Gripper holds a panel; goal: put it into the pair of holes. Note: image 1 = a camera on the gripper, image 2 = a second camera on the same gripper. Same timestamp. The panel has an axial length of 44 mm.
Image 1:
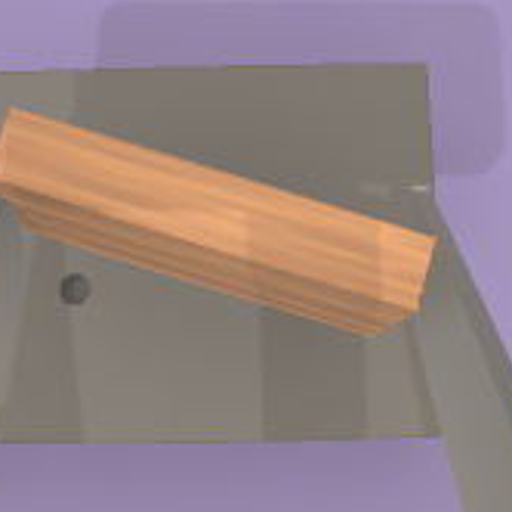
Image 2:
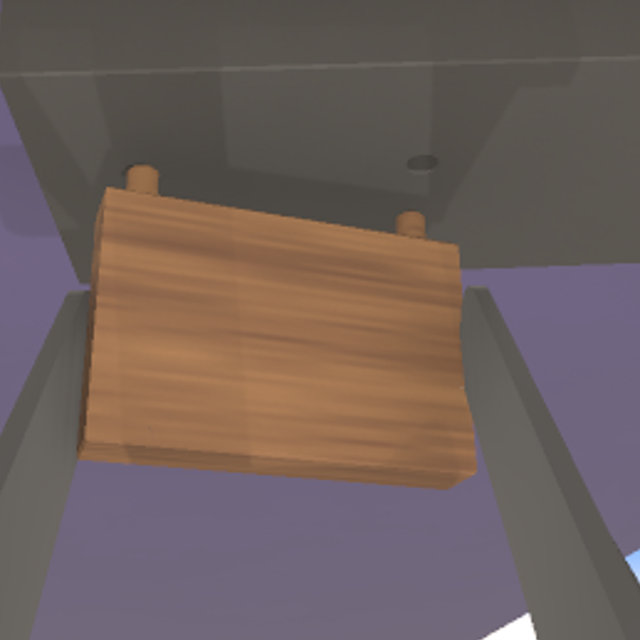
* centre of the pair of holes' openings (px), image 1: (208, 287)
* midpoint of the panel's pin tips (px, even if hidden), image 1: (208, 262)
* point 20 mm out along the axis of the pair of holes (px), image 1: (204, 268)
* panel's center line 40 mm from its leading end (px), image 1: (210, 212)
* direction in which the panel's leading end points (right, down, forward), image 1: [-0.05, 0.21, 0.98]
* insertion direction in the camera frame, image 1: [0.00, 0.21, 0.98]
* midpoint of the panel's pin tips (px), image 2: (282, 194)
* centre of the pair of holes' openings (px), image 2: (281, 169)
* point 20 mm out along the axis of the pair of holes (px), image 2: (287, 286)
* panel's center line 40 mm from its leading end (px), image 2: (282, 441)
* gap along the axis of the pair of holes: 2.3 mm
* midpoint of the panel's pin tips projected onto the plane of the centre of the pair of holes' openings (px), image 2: (281, 181)
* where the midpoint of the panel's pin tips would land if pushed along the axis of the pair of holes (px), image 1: (208, 264)

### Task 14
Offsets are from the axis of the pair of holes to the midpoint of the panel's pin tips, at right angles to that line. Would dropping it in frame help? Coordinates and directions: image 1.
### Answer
Yes

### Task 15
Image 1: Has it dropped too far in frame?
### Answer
No

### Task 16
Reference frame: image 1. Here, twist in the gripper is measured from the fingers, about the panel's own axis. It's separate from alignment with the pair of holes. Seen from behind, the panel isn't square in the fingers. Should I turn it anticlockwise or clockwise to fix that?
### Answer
anticlockwise

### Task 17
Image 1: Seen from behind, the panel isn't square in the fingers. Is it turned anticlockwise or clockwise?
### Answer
clockwise

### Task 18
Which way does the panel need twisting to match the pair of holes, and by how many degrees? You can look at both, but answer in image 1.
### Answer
Counterclockwise, 18°

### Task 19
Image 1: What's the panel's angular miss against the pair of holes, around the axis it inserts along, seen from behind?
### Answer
18 degrees clockwise

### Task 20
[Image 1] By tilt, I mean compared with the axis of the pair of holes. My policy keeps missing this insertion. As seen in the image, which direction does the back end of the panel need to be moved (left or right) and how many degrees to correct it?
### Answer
Left, 2 degrees

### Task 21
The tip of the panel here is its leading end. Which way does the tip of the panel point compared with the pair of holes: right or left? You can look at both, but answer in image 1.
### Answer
Left
